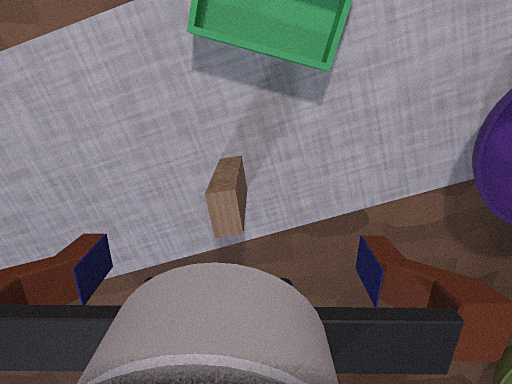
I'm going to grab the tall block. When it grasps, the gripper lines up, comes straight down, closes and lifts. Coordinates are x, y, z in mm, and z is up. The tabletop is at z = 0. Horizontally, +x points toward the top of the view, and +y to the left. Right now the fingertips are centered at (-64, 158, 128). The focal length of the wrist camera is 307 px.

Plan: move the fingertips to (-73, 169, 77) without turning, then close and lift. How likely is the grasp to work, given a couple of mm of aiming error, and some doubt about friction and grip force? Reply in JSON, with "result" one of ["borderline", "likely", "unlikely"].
{"result": "borderline"}

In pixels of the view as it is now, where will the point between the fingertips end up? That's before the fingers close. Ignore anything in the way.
(222, 217)

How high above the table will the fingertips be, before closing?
77 mm

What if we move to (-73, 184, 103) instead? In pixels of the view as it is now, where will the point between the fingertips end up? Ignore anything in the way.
(189, 239)

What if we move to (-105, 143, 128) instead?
(266, 322)

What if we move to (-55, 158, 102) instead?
(236, 206)

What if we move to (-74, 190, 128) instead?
(163, 270)

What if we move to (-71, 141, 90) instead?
(270, 224)

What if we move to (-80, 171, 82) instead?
(217, 231)
